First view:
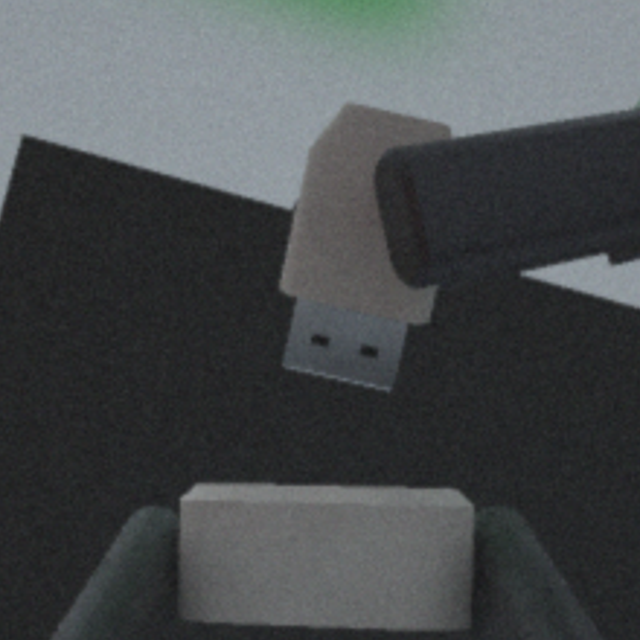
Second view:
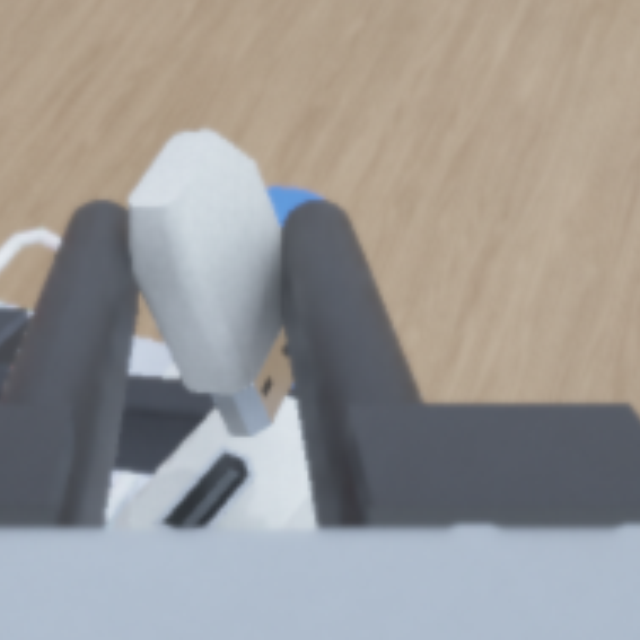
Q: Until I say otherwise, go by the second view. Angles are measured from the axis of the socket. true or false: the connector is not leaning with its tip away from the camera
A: false
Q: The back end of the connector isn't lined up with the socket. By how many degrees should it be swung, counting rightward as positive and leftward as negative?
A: +20°
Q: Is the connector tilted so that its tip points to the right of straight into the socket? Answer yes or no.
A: yes
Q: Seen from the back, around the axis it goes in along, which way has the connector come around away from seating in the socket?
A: Counterclockwise
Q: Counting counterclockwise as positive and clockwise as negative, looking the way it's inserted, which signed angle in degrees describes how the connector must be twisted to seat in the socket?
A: -6°
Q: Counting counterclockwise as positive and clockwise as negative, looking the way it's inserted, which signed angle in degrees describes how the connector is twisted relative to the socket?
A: 6°
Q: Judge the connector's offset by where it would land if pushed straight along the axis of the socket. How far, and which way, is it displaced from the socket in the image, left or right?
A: 7 mm right
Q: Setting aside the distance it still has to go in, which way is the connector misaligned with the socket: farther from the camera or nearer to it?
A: Farther
